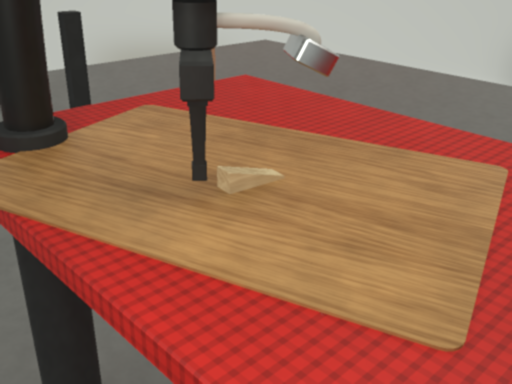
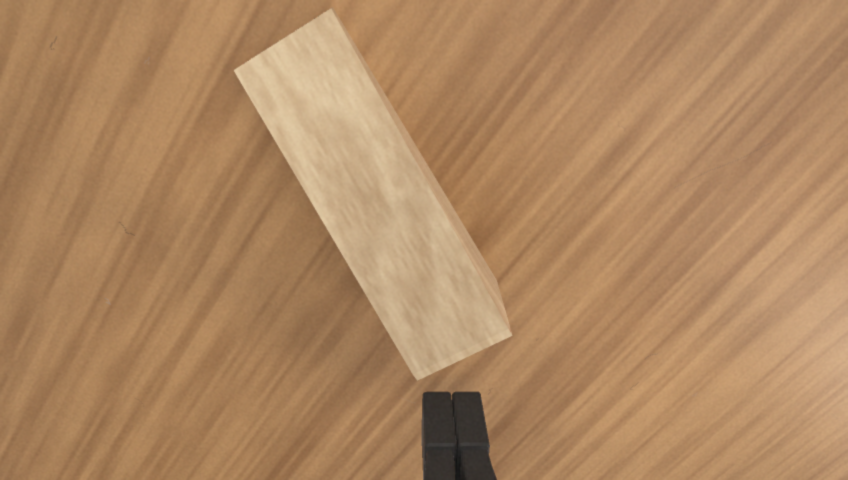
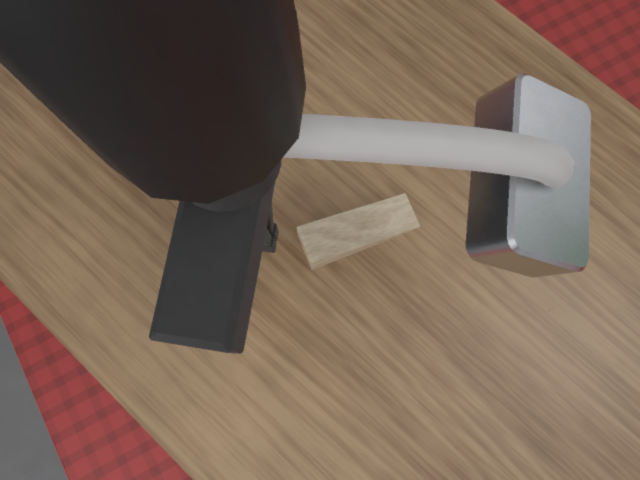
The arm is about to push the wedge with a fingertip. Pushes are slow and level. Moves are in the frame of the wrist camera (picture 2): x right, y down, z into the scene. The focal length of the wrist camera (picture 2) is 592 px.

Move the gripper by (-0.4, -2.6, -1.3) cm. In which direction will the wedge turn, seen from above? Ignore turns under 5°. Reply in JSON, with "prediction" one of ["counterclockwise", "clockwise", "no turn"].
{"prediction": "no turn"}
